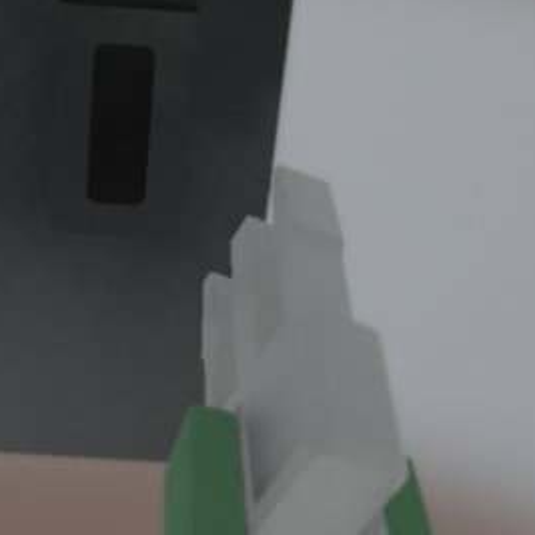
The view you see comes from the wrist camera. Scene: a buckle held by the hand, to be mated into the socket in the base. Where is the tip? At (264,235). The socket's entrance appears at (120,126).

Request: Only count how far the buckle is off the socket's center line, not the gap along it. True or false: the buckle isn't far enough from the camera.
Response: False
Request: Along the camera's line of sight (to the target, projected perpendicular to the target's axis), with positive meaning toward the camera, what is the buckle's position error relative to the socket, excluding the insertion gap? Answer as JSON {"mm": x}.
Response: {"mm": -5.2}
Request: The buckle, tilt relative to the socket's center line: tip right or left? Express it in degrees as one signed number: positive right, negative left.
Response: 1
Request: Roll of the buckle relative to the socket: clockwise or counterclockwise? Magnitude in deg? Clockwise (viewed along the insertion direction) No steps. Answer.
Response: Clockwise, 20°
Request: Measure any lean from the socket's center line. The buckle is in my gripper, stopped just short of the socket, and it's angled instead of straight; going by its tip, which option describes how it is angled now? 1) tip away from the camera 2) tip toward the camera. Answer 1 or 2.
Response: 2
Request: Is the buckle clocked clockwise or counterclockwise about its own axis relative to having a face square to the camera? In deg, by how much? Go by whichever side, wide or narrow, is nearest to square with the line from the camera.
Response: Clockwise, 31°
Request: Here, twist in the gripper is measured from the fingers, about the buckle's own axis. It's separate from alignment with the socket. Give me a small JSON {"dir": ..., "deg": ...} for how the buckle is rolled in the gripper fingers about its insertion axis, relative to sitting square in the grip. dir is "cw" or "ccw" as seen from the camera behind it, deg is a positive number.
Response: {"dir": "cw", "deg": 8}
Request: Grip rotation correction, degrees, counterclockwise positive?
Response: +8°
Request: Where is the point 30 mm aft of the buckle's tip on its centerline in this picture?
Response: (282,444)
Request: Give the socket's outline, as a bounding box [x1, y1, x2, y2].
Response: [86, 43, 155, 205]
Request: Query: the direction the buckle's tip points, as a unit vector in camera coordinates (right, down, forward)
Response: [0.02, -0.51, 0.86]
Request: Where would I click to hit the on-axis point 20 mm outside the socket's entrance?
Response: (112,201)
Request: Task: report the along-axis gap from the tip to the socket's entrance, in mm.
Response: 19.7 mm
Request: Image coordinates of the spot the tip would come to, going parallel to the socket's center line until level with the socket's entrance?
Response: (253,158)
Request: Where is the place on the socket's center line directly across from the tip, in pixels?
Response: (112,200)
